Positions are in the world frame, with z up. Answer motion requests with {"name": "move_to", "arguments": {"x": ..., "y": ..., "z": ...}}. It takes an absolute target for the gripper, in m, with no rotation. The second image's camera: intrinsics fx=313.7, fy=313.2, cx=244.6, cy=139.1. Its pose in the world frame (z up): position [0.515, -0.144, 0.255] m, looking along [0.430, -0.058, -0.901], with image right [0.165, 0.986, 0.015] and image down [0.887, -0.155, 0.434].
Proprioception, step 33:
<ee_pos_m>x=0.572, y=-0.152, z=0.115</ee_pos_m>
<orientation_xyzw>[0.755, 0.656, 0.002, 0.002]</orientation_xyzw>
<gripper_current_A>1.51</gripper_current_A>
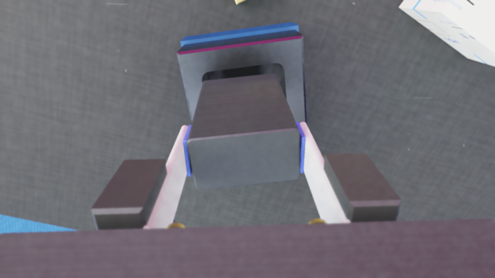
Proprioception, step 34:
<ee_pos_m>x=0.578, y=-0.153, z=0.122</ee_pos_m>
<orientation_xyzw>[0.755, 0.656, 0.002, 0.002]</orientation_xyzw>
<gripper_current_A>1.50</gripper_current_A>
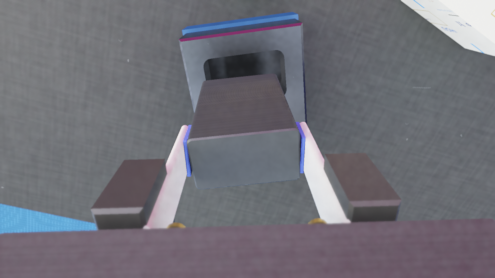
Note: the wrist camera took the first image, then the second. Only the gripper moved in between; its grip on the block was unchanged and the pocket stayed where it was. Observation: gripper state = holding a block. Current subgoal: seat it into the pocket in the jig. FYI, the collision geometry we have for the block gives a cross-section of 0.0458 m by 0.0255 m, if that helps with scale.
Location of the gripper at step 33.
x=0.572, y=-0.152, z=0.115
